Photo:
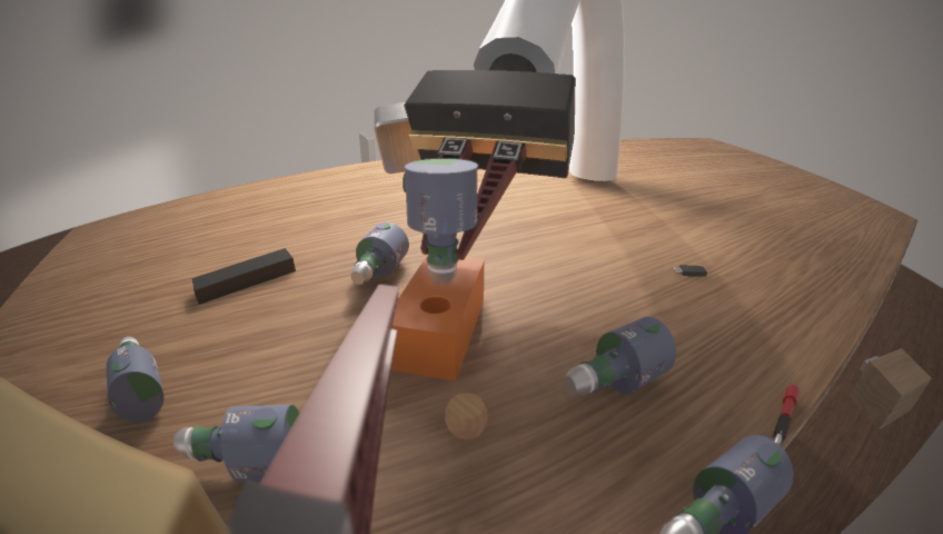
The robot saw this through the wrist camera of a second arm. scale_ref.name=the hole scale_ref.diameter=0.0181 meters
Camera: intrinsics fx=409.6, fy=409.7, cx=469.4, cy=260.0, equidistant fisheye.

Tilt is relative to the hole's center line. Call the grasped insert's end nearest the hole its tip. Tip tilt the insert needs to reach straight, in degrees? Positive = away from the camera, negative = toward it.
+3°
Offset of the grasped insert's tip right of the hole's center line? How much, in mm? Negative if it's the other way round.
5.0
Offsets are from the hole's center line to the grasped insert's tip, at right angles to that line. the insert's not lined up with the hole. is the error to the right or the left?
to the right
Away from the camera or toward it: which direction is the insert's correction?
Away from the camera.
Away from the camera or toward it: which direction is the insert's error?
Toward the camera.
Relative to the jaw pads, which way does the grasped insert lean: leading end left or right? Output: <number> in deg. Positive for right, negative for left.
1
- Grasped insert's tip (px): (443, 279)
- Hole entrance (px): (435, 304)
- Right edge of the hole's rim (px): (450, 303)
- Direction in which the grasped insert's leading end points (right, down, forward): [-0.01, 0.91, 0.42]
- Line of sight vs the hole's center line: 56 degrees
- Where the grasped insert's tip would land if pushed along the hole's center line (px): (444, 305)
